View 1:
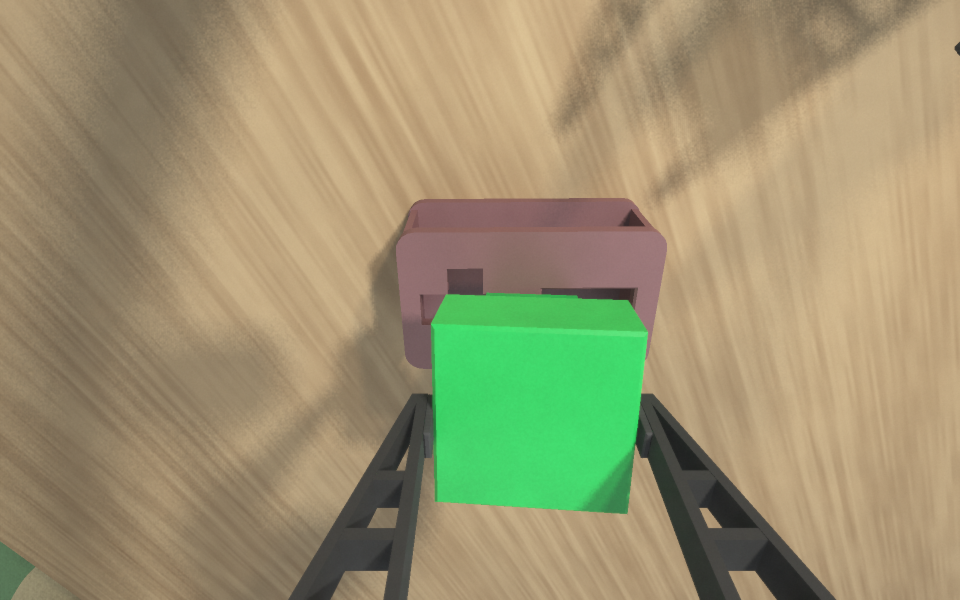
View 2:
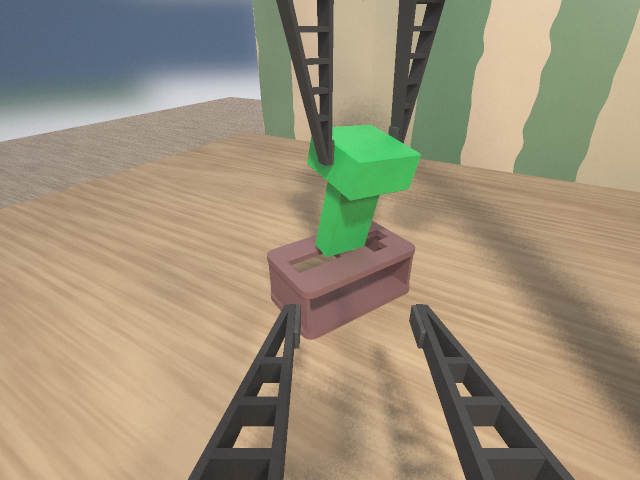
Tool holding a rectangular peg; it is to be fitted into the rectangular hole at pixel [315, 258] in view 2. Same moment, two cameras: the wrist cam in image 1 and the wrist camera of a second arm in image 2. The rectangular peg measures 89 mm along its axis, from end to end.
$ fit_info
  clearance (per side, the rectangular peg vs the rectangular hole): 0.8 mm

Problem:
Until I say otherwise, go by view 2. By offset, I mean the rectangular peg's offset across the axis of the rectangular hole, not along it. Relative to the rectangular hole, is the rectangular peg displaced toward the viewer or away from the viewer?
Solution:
Away from the viewer

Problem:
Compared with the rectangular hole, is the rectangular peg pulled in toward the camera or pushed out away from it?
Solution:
Pushed out

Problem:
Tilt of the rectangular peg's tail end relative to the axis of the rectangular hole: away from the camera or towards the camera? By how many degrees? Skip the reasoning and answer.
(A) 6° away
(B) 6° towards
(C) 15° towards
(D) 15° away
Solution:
B

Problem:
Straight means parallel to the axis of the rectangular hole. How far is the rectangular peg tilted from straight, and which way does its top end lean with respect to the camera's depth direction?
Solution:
6 degrees, top end toward the camera

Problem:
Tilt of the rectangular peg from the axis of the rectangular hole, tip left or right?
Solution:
Left

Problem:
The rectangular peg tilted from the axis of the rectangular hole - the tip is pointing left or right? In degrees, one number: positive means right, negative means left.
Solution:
-10
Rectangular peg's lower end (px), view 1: (530, 313)
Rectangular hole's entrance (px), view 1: (586, 309)
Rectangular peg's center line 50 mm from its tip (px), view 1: (531, 362)
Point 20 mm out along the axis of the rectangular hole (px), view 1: (596, 333)
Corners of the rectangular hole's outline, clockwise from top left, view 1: (542, 290), (635, 289), (629, 327), (539, 327)
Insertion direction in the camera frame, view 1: [0.00, -0.47, 0.88]
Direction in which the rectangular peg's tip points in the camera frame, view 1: [0.09, -0.30, 0.95]
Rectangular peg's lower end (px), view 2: (339, 245)
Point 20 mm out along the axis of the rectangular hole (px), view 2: (314, 236)
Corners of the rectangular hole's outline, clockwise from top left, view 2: (287, 260), (328, 245), (342, 255), (299, 272)
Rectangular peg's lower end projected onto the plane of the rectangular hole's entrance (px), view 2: (339, 248)
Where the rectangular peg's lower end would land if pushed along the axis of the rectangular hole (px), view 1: (530, 309)

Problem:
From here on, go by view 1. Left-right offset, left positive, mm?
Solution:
23.2 mm

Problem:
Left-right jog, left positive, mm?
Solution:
-23.2 mm
